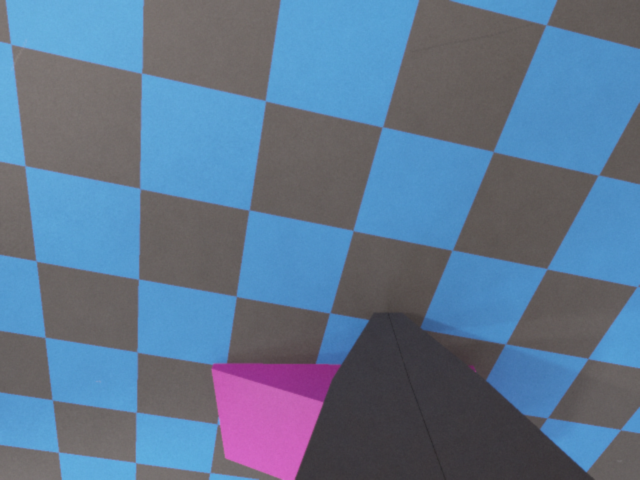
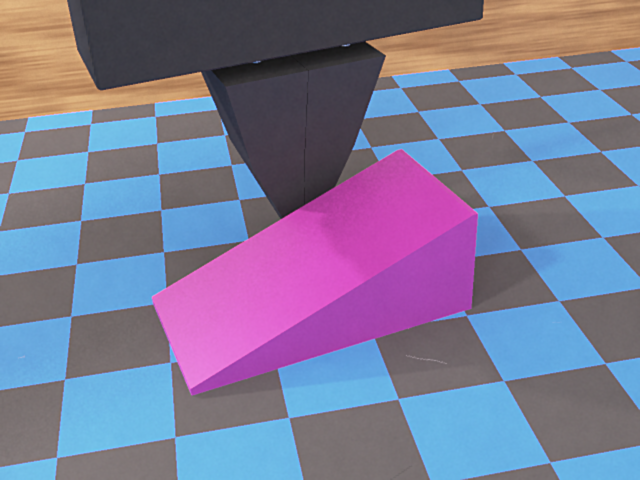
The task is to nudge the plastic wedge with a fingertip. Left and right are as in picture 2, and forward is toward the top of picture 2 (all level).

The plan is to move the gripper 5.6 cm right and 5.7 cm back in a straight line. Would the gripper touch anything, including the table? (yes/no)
yes
